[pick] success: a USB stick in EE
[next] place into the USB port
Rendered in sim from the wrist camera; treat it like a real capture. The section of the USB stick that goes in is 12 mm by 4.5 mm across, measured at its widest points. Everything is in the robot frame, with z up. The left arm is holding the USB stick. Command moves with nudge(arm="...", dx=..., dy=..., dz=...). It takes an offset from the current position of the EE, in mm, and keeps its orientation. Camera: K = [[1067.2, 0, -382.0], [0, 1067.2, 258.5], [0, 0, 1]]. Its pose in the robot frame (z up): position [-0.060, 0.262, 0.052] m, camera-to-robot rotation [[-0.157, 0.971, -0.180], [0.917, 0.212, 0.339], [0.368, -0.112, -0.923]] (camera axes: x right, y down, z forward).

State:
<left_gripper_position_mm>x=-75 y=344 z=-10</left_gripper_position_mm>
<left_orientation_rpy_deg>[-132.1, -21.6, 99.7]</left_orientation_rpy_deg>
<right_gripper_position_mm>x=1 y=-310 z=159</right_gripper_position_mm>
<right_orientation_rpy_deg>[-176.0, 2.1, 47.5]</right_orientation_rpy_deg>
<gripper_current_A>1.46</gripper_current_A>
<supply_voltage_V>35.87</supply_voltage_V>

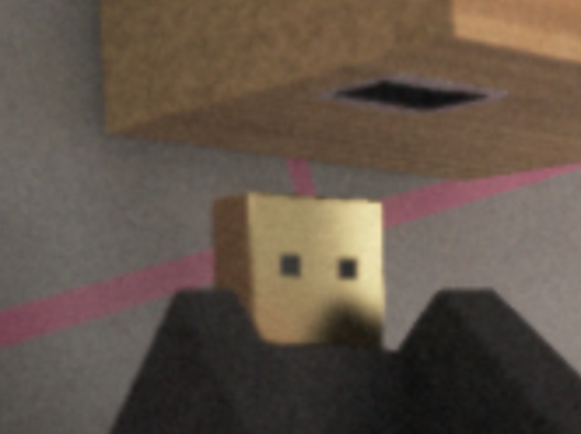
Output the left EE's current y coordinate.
344 mm

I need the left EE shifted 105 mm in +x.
nudge(arm="left", dx=105, dy=0, dz=0)

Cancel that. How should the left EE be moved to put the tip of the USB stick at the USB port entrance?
nudge(arm="left", dx=-11, dy=9, dz=3)
